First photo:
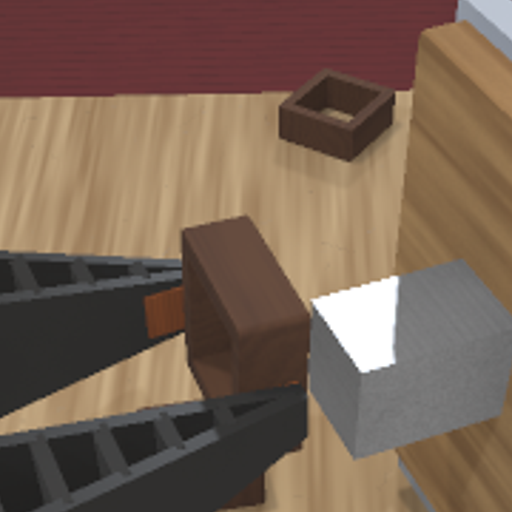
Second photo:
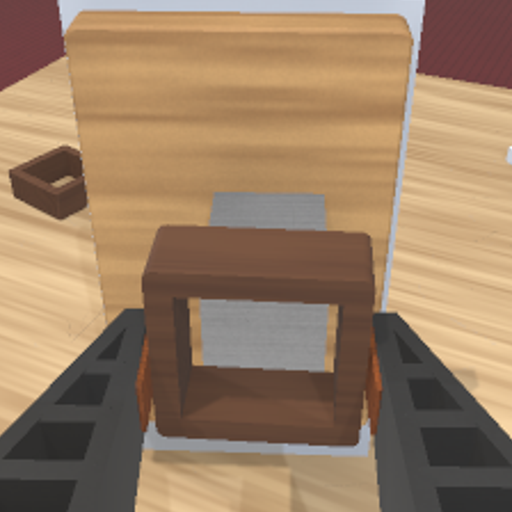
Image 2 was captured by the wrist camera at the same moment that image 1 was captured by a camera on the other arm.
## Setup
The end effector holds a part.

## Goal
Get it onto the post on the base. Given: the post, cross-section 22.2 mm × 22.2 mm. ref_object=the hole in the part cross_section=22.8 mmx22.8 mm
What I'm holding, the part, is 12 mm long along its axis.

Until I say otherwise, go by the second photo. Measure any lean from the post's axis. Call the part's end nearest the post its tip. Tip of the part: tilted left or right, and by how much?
Right by 2°
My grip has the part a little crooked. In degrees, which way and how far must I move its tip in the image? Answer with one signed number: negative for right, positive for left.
2°
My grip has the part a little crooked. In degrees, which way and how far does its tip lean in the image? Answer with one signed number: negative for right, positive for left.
-2°
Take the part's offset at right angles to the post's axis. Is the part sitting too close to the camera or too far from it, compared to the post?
Too close
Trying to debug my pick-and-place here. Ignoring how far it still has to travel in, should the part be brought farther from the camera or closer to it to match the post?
Farther
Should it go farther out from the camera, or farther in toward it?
Farther out from the camera, 16 mm.
